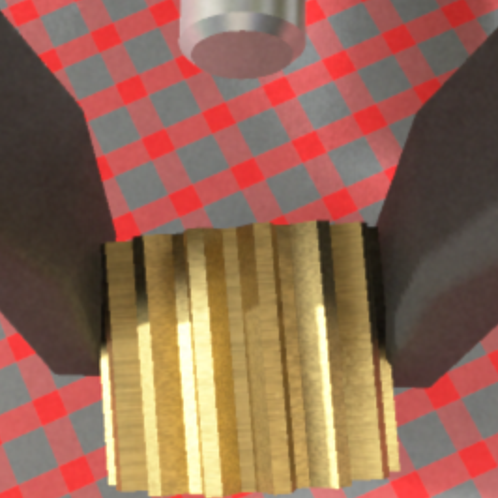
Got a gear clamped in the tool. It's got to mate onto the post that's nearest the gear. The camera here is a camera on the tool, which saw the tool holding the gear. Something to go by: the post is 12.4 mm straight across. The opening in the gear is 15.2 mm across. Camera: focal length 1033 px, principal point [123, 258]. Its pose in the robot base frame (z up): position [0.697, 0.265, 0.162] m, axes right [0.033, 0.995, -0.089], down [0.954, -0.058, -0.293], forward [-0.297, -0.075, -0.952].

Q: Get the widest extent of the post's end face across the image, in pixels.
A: 102 px
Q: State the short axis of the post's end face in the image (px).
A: 49 px
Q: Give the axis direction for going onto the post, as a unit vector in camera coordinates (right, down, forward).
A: [0.05, -0.96, 0.29]
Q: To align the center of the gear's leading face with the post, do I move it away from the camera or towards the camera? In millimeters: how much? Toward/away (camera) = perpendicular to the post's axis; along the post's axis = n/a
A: towards, 3.1 mm
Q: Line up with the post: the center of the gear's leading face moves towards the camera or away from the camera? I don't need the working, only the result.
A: towards
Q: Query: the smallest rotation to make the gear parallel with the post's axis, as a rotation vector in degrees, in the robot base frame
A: [-1, -12, -6]
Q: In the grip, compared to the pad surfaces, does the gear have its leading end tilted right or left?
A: left
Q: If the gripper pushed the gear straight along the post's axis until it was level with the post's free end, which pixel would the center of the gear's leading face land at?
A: [238, 70]
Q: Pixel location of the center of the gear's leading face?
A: [234, 239]
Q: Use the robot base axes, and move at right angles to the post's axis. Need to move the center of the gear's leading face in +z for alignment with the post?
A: yes
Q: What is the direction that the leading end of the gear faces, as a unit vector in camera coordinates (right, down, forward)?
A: [-0.07, -0.99, 0.09]
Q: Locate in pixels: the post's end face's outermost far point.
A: [241, 79]
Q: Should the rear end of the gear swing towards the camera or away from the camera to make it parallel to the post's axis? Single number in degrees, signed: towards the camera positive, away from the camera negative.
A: 13
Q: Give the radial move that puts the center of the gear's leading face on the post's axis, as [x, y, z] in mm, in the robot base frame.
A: [0.0, 0.3, 3.1]
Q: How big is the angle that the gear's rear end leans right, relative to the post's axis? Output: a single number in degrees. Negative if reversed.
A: 6
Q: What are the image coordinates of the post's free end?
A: [241, 55]
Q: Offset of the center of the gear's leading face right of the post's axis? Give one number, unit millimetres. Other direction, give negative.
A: -0.3
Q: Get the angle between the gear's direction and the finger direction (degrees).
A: 106°
